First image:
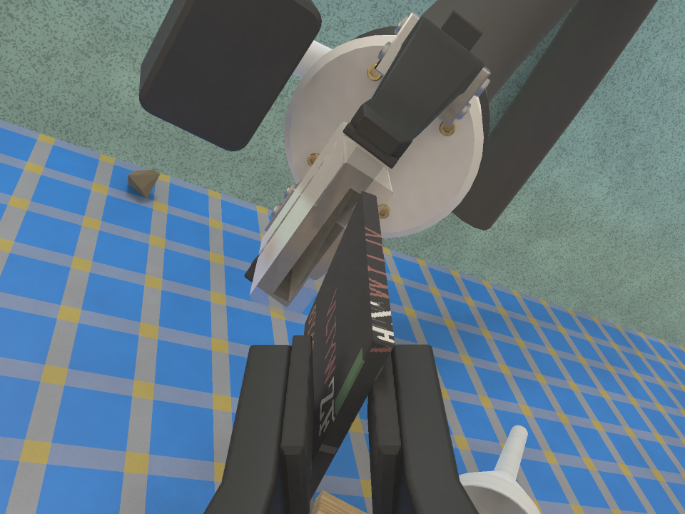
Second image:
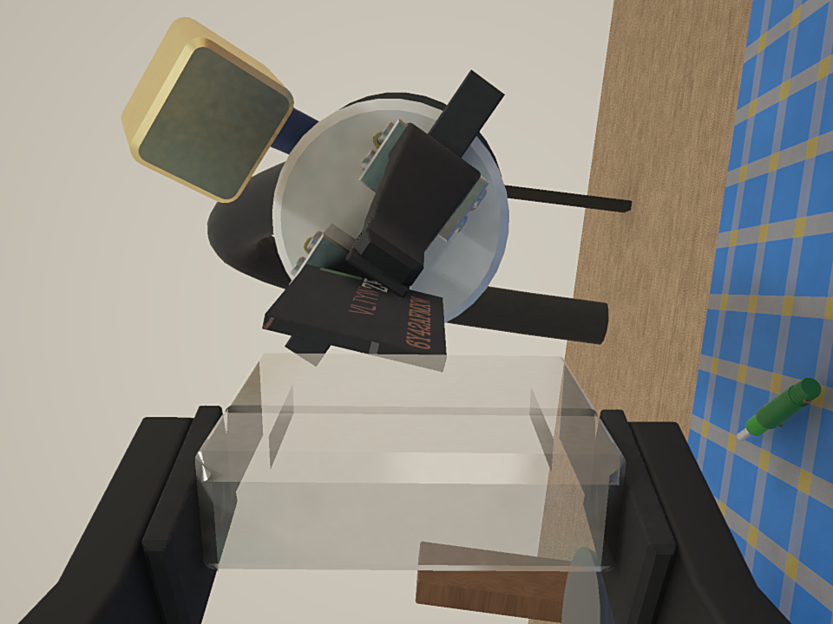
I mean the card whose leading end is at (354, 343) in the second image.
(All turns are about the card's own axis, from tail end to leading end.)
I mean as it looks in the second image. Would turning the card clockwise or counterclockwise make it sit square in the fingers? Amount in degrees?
Clockwise, 21°
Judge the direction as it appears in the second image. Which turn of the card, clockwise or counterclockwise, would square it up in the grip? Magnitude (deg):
Clockwise, 21°
